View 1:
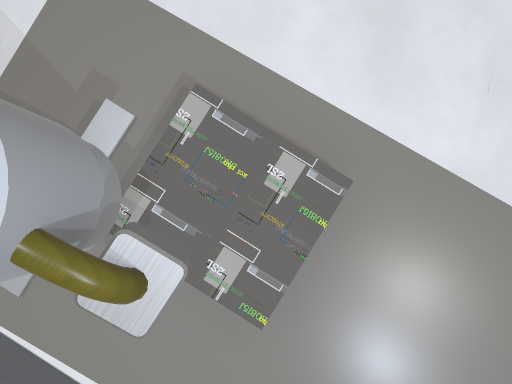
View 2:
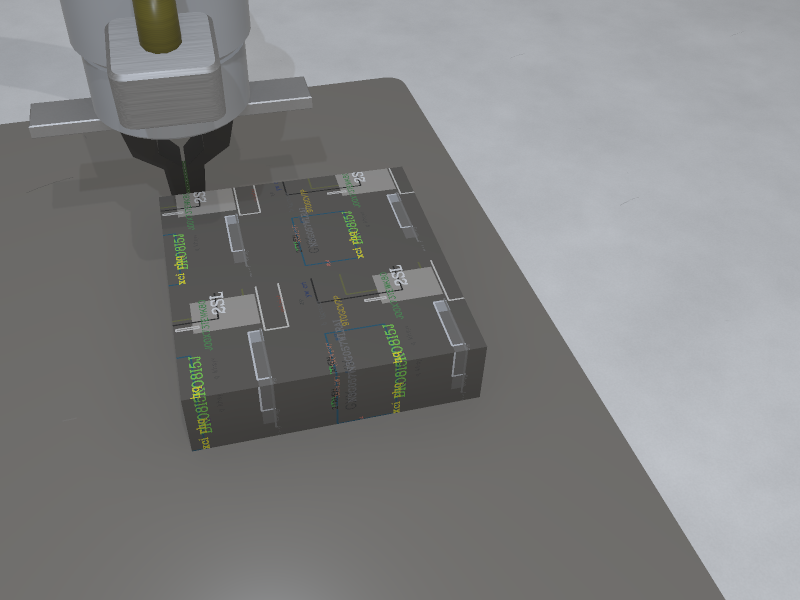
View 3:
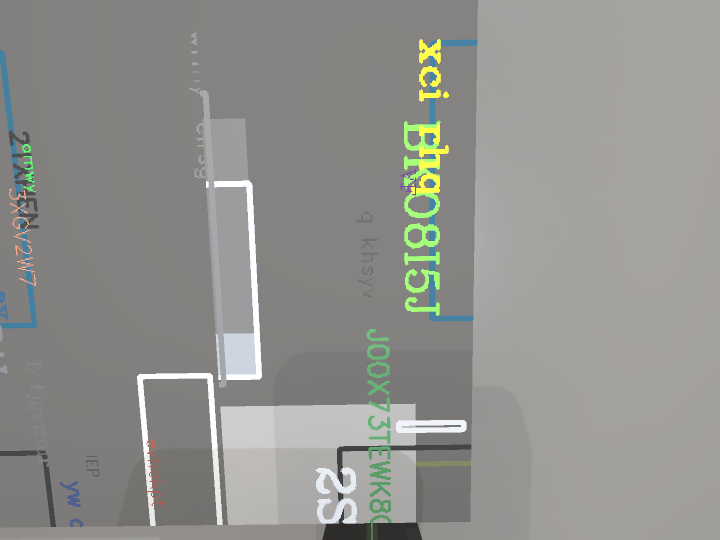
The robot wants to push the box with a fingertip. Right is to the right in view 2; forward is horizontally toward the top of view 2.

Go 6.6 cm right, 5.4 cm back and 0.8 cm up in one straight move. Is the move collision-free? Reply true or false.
false
